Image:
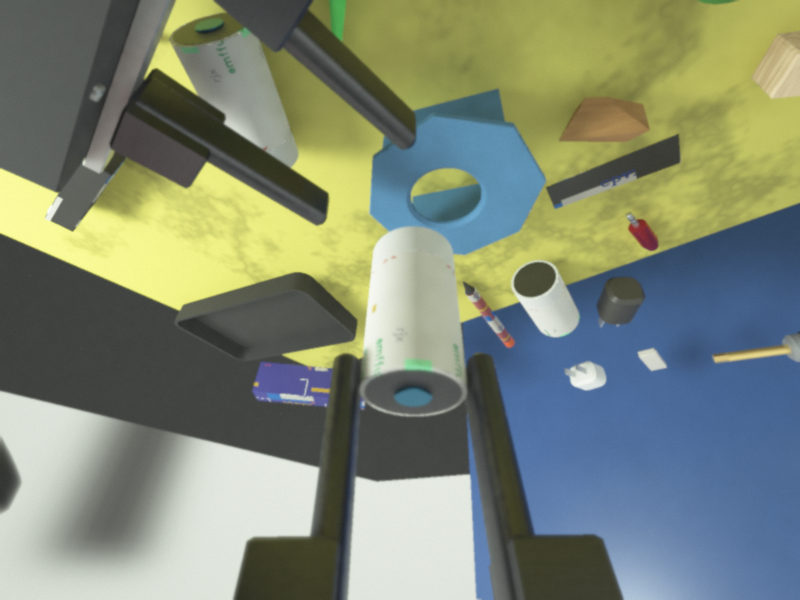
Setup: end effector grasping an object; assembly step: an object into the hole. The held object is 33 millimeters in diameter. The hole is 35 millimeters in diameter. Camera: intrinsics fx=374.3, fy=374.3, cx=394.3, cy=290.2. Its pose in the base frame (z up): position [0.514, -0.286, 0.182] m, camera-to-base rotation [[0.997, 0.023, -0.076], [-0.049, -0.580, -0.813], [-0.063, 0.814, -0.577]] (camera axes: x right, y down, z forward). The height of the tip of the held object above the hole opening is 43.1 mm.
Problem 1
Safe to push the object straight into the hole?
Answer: No. Swing the object's rear end 2 degrees left and 6 degrees to the far side, pivoting on its tip. Shift the object 14.5 mm right and 7.4 mm to the far side. Then guide it straight in.

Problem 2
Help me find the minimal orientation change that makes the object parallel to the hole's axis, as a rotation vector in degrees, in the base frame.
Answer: [6, -2, 0]

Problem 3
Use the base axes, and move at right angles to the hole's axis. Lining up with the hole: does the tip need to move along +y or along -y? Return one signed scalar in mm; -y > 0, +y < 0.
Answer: +7.1

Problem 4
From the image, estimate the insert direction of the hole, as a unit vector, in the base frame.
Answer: [0.00, 0.00, -1.00]
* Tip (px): (412, 257)
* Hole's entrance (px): (445, 200)
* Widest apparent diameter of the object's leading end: 80 px
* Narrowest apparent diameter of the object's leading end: 58 px
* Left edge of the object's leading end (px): (373, 258)
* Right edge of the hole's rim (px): (481, 199)
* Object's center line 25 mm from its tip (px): (412, 303)
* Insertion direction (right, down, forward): [0.06, -0.81, 0.58]
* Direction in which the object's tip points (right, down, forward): [0.03, -0.75, 0.67]
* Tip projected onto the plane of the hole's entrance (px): (416, 188)
